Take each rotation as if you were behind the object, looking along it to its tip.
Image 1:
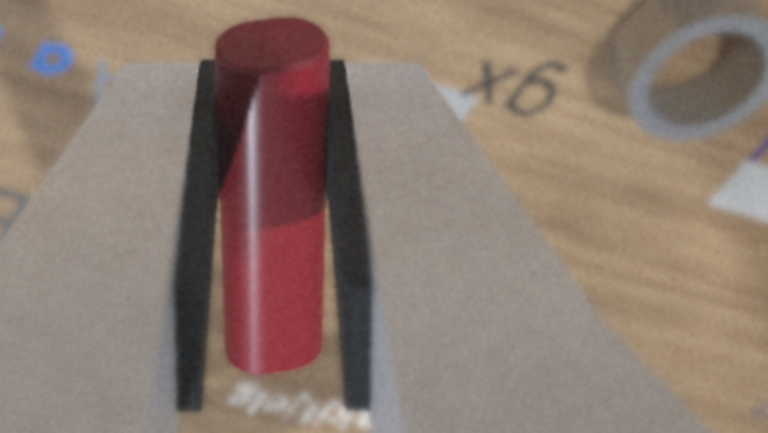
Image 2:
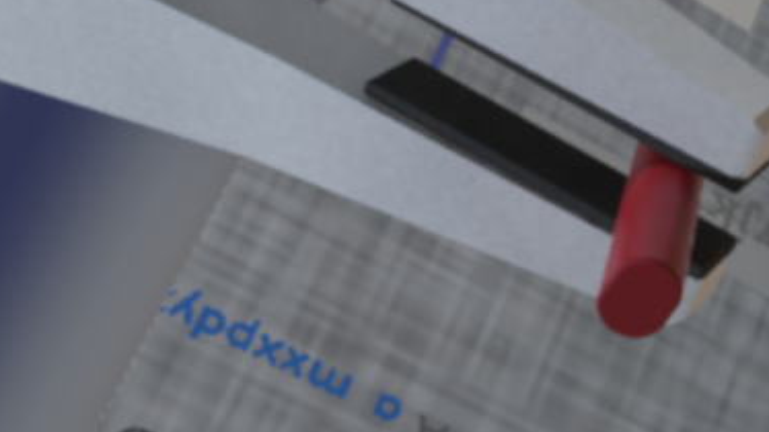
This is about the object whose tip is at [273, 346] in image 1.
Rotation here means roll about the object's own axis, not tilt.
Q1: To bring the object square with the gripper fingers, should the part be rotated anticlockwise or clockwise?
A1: Clockwise
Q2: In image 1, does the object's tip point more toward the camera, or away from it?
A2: Away
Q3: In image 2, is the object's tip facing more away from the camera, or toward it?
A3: Toward
